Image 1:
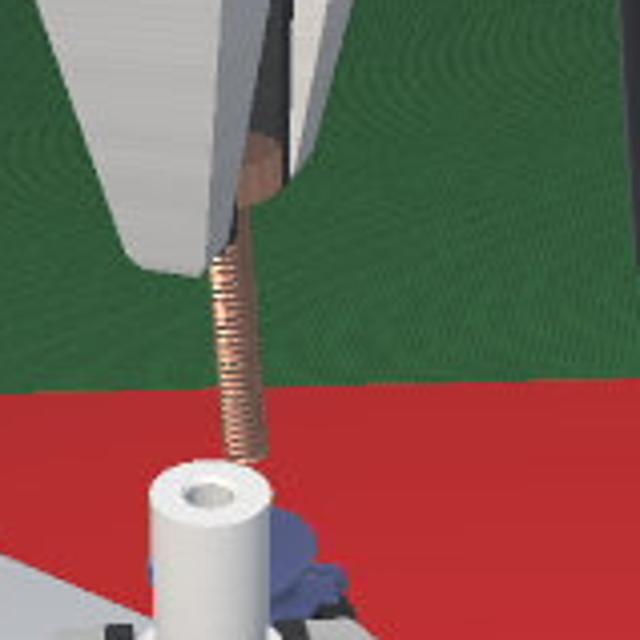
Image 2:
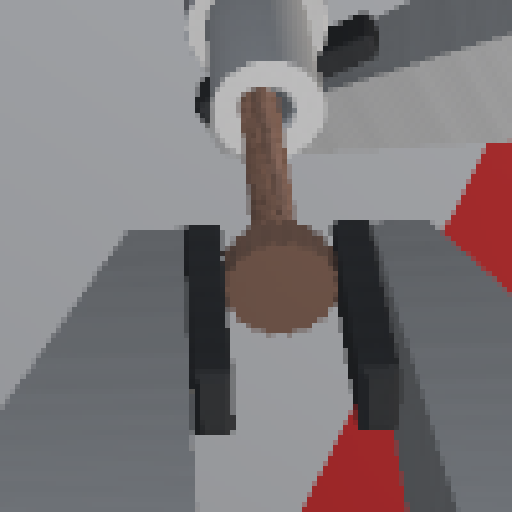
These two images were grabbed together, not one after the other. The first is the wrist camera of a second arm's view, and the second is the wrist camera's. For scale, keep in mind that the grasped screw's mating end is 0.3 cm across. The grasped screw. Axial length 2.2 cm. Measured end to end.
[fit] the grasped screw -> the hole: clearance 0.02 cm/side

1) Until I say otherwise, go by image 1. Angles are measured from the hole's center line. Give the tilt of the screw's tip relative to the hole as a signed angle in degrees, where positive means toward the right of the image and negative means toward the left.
+4°
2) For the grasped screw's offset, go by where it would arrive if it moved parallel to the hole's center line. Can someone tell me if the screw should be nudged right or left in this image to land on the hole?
It should be nudged left.
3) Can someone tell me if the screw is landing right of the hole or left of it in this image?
It's landing right of it.
